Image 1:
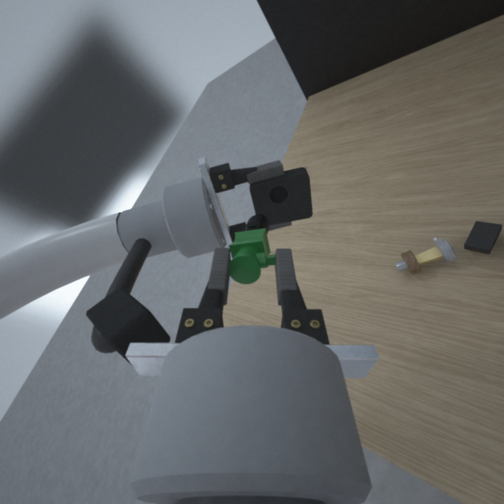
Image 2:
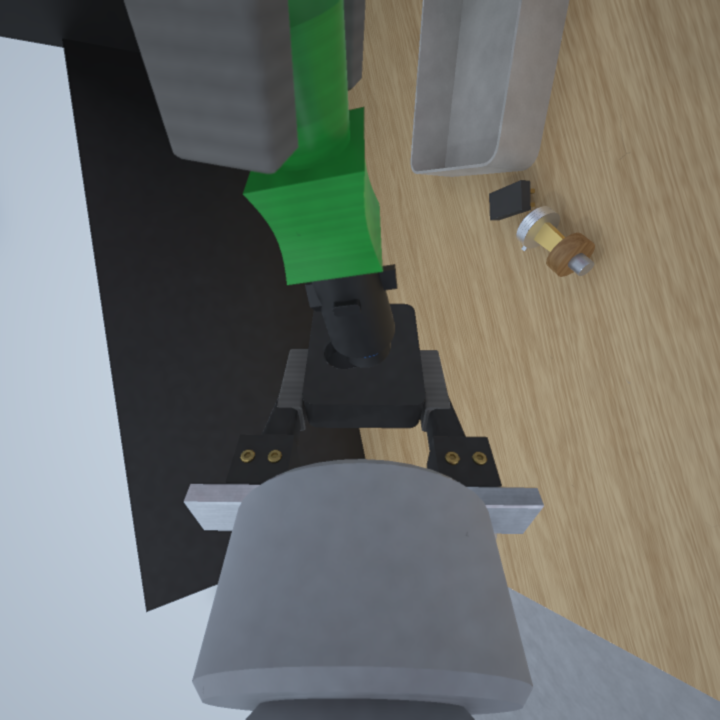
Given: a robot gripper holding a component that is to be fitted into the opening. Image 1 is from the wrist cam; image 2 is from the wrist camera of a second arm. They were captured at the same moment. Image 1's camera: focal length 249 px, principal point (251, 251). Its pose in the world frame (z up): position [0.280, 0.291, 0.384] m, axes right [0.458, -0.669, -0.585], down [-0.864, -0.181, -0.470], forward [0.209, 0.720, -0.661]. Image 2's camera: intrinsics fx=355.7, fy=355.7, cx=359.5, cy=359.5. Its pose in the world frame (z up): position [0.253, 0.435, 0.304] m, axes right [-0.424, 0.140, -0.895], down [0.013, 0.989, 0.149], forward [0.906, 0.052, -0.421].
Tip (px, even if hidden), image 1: (259, 221)
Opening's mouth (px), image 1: (278, 195)
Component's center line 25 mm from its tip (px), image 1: (255, 234)
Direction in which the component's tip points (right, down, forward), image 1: [0.14, -0.48, 0.86]
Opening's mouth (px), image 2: (345, 351)
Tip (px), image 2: (367, 348)
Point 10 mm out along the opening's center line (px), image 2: (344, 332)
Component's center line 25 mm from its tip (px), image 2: (349, 287)
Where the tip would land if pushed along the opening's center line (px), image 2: (366, 393)
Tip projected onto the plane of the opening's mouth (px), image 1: (259, 207)
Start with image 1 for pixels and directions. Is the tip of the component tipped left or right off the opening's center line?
Right
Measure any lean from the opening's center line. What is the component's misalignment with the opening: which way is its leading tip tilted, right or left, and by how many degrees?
Right, 6 degrees
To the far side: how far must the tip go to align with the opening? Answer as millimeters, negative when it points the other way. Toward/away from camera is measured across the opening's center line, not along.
-10
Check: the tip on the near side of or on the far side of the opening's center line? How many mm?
10 mm to the far side
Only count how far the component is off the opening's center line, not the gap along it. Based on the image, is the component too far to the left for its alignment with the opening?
Yes
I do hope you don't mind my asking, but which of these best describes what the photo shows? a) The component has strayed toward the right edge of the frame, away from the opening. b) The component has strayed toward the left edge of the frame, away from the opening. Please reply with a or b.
b
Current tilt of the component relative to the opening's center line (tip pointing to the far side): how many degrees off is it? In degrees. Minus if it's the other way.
10
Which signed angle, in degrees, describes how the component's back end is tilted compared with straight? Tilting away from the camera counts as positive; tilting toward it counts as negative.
-10°
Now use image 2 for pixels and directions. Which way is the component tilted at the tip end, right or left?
Right
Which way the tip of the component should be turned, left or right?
It should be turned to the left.
